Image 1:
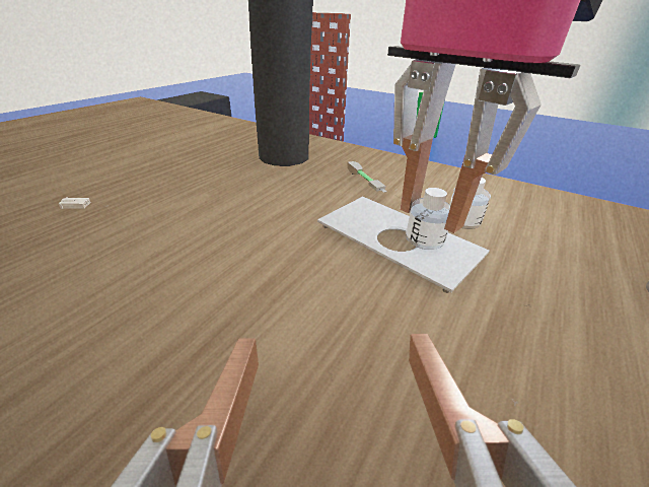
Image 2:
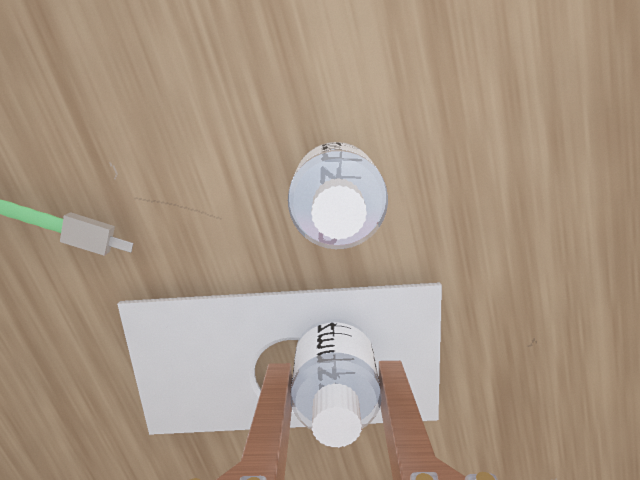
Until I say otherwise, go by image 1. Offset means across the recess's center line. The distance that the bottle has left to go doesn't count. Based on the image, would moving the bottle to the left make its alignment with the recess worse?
No

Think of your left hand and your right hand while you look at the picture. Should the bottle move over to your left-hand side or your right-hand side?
It should move over to the left-hand side.
